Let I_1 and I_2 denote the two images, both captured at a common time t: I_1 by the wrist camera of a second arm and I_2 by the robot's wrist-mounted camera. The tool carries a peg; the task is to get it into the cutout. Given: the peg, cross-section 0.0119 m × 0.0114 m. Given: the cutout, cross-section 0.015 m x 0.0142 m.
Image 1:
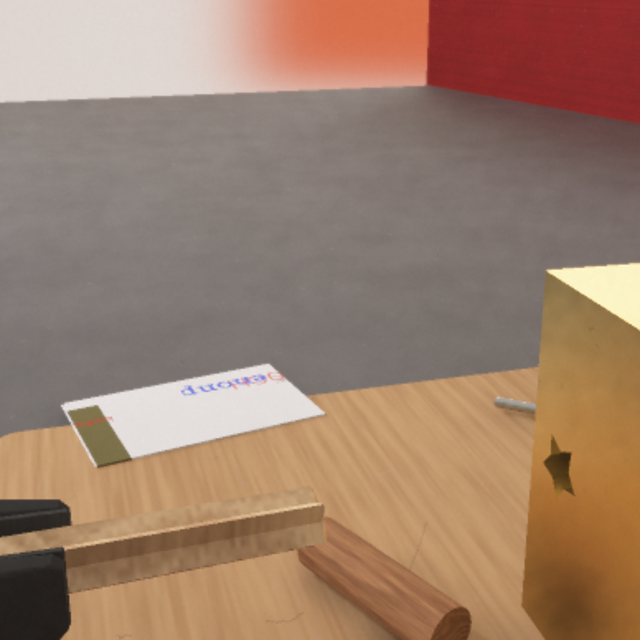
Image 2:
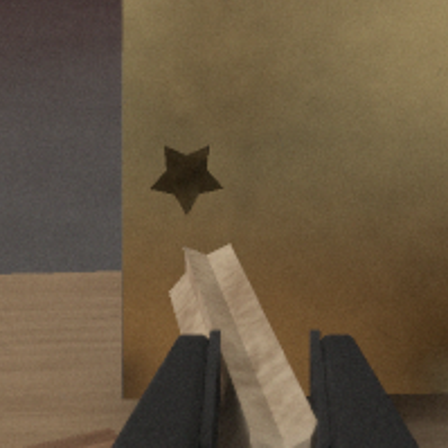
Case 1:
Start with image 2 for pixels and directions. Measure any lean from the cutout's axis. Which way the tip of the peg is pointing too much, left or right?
It points too much to the left.
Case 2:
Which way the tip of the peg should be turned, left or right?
It should be turned to the right.
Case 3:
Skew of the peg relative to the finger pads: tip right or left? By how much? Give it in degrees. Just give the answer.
left, 9°
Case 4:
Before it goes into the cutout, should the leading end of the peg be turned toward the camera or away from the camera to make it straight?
toward
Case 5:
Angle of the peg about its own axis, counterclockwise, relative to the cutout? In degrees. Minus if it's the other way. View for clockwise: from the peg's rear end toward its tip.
0
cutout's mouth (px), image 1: (559, 468)
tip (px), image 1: (319, 517)
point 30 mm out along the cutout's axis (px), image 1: (431, 487)
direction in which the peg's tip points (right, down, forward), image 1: [0.91, -0.05, 0.42]
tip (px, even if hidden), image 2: (206, 276)
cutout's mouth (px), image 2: (186, 176)
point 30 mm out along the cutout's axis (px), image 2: (183, 223)
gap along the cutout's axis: 55.2 mm
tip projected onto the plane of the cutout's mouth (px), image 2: (207, 178)
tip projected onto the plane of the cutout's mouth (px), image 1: (567, 480)
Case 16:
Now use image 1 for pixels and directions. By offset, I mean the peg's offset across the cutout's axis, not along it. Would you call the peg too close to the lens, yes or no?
Yes
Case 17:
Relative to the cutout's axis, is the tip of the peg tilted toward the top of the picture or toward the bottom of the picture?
up
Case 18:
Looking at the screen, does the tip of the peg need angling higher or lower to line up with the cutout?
Lower
